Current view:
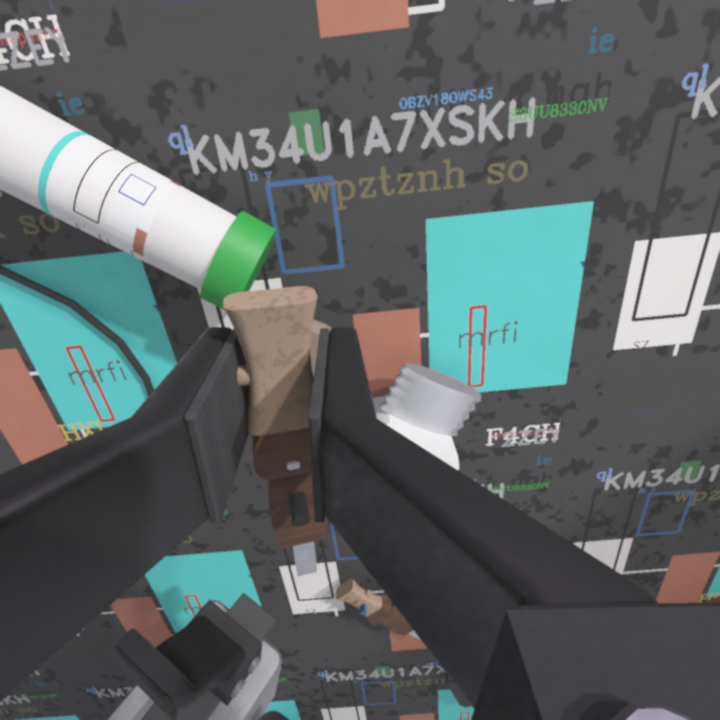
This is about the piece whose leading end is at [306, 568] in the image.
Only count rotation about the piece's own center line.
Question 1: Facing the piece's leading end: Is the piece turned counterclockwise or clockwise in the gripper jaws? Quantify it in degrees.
13° clockwise

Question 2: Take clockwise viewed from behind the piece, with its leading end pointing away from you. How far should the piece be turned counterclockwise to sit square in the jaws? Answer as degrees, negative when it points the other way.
-13

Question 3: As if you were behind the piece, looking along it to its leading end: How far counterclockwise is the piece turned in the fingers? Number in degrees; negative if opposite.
13
